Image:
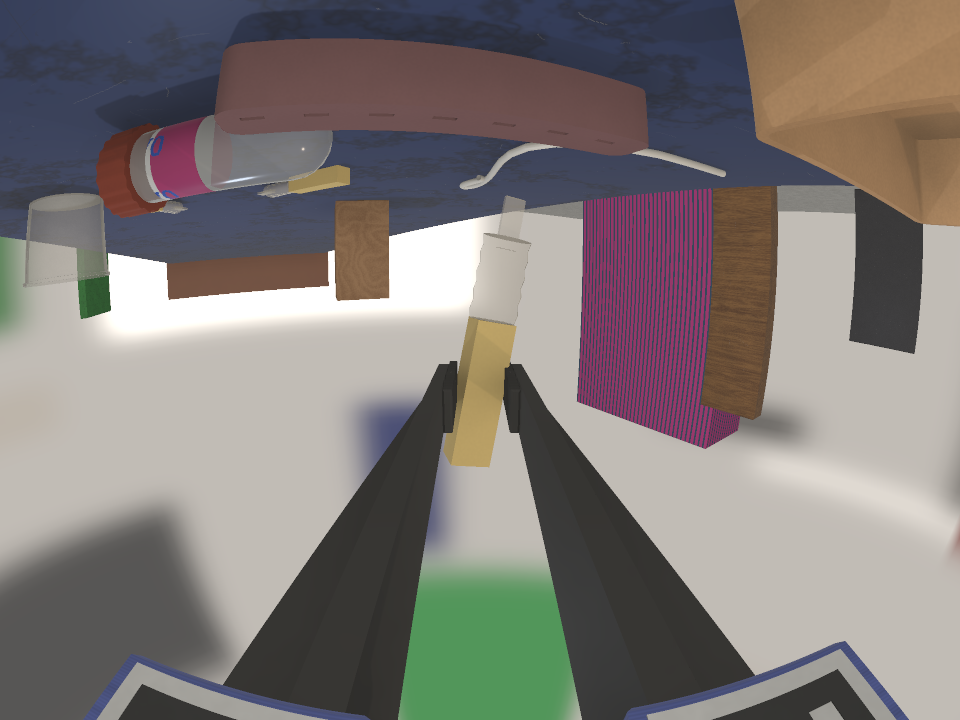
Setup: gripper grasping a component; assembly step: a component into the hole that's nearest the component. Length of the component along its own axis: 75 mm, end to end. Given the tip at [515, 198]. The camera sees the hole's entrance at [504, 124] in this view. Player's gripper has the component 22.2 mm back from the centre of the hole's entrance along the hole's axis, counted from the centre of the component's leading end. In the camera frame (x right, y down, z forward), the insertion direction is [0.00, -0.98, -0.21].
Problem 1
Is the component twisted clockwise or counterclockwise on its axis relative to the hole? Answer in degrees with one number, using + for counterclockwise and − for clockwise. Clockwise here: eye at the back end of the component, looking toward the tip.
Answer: 1.4
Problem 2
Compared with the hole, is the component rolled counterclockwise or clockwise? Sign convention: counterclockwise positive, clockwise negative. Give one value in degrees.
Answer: 1.4
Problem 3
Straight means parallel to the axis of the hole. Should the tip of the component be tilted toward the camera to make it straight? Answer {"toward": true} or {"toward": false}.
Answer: {"toward": true}
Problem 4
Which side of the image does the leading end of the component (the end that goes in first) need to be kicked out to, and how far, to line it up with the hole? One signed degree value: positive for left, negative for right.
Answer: 10.2°
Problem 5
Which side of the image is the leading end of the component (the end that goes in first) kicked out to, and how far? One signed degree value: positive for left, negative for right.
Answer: -10.2°
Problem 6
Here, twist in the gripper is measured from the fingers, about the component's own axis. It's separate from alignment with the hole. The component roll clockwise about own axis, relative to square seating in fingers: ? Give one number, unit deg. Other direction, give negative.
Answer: 16.9
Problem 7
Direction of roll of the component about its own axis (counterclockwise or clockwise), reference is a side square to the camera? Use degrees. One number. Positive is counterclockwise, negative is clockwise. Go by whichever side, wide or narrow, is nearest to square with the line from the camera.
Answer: -19.8
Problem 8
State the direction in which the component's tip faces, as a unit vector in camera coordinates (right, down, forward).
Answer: [0.18, -0.97, -0.16]
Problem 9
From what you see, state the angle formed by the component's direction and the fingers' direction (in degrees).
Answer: 87.1 deg
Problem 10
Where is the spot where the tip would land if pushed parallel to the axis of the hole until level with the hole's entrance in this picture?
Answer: [515, 123]
